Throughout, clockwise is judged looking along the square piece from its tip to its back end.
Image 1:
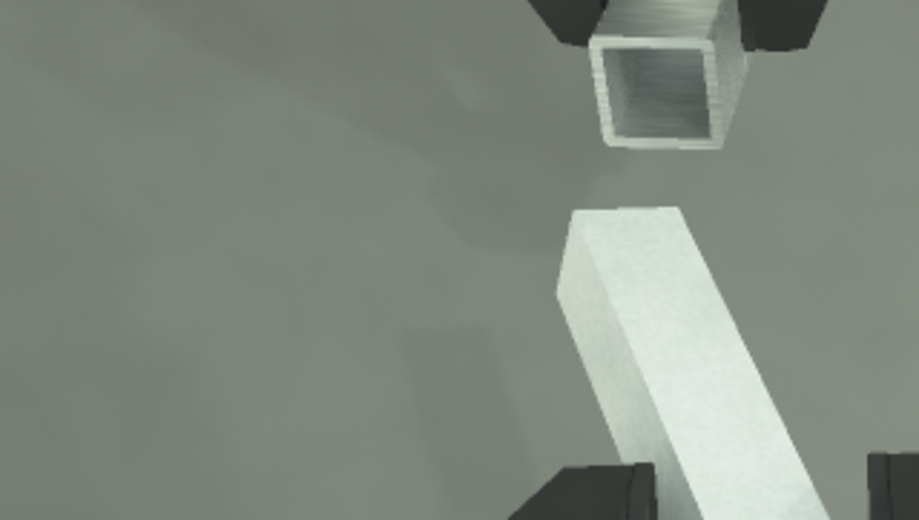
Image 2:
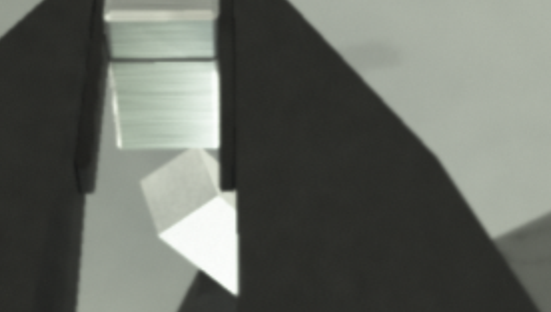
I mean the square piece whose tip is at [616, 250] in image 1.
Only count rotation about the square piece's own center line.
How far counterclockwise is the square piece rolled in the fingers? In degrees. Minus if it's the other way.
19

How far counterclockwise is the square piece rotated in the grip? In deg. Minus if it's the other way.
19
